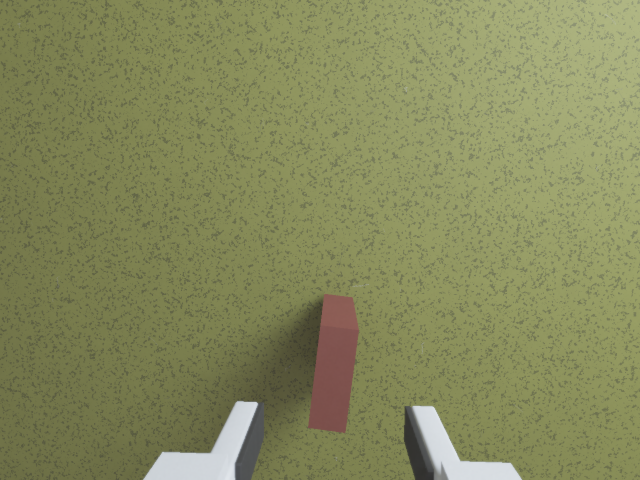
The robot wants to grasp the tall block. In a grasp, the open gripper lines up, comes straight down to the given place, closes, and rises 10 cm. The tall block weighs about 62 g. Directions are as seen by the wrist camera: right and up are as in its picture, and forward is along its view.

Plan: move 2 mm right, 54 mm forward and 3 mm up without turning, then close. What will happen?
It's held firmly, and lifts cleanly.

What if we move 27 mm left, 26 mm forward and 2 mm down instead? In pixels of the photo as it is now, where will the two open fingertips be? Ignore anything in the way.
(213, 397) and (331, 400)

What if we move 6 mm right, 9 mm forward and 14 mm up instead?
(281, 376) and (413, 379)

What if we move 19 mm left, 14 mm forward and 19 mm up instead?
(224, 360) and (351, 362)
